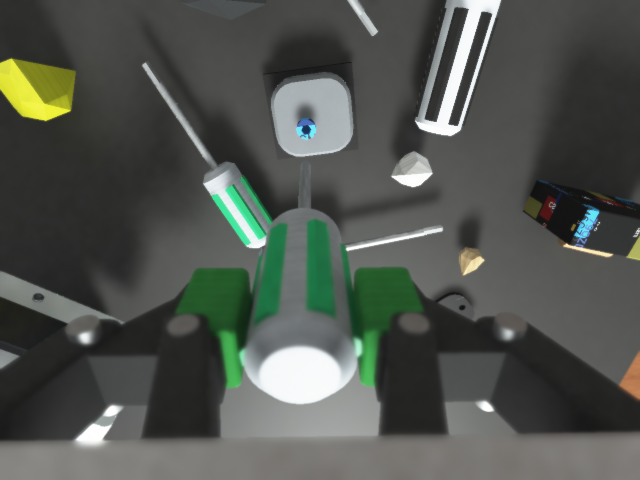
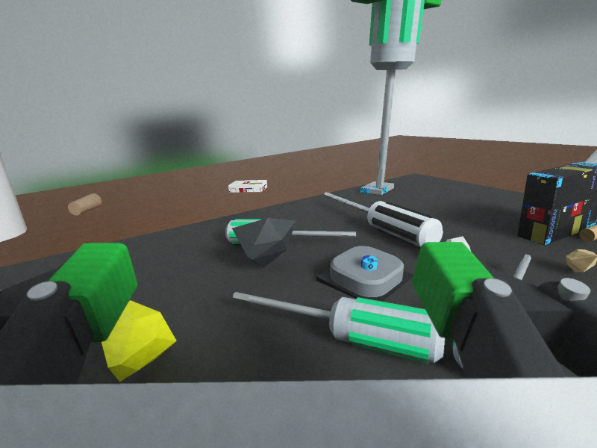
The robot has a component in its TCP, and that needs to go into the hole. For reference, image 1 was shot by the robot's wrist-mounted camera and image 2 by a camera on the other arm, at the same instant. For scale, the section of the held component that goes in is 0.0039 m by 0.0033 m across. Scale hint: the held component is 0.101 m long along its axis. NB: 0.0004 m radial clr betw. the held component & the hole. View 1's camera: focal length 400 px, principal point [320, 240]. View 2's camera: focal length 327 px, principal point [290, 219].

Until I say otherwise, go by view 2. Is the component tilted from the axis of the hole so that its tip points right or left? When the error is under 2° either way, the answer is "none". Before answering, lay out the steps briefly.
Tip at [379, 187]
50 mm back along its center line: [389, 81]
If it were straight, that would be at [387, 81]
The difference has a component of 2.1 px right
At about 2.3 px/mm, that's 2.1 / 2.3 = 0.9 mm
Its rear end leans asin(0.9 / 50) = 1° that way, so its tip points left
Answer: none
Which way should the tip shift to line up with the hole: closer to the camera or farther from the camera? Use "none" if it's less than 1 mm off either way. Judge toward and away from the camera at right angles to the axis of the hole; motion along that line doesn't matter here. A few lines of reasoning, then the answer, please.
View 2: tip at [379, 187], hole at [369, 259]
View 1: tip at [305, 164], hole at [306, 129]
Let g be the gap along the axis, d the offset away from view 2's camera, and s the offset to the right in view 2
s ≈ 2.4 mm
In view 2 it looks 37.0 mm out along the axis: 0.87 g + 0.49 d = 37.0
In view 1 it looks 12.7 mm out along the axis: 0.23 g - 0.66 d + 0.71 s = 12.7
Solving: g = 43.4 mm, d = -1.5 mm
Answer: Farther
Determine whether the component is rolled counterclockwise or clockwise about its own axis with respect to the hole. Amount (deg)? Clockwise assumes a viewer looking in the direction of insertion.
Unclear from this view: probably between 19° clockwise and 10° counterclockwise. I'd look again from closer, or from another side.
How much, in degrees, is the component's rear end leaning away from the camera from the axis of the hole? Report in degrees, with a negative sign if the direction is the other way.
-1
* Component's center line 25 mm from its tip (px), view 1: [305, 190]
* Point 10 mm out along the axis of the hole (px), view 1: [305, 135]
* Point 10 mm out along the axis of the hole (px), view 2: [370, 243]
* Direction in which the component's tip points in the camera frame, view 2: [0.02, 0.92, 0.40]
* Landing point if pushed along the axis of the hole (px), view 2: [373, 261]
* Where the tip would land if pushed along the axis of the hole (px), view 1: [306, 135]
